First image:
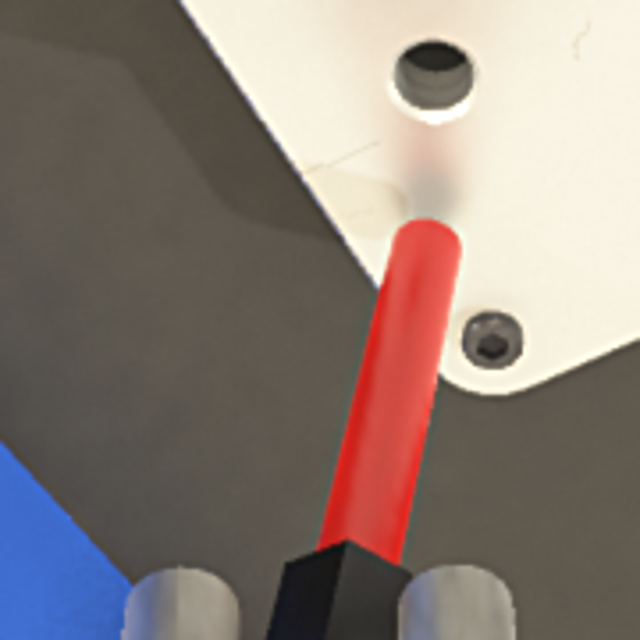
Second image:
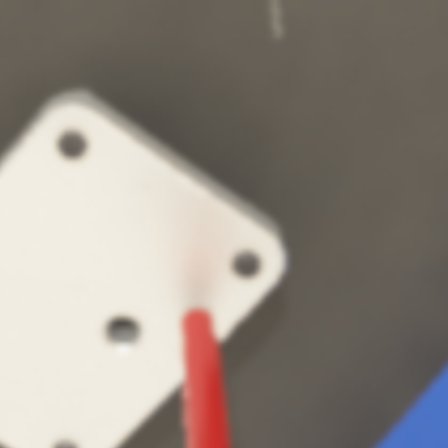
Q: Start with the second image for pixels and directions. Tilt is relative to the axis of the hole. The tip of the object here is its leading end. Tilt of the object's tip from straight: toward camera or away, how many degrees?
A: Toward, 4.3°
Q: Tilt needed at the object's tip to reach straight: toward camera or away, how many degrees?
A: Away, 4.3°
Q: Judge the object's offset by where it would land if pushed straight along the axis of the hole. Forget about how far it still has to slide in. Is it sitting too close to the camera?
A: Yes
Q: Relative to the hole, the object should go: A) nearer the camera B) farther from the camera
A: B
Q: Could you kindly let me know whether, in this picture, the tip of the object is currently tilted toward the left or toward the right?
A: The tip is tilted toward the left.
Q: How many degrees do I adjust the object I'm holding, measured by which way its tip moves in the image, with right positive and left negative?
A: 2.2°
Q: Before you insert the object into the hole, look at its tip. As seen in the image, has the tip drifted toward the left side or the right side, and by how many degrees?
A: The left side, 2.2 degrees
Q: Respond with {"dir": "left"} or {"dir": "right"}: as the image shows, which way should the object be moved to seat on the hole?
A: {"dir": "left"}
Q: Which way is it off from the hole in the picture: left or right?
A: Right
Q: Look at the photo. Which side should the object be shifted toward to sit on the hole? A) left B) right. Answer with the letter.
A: A
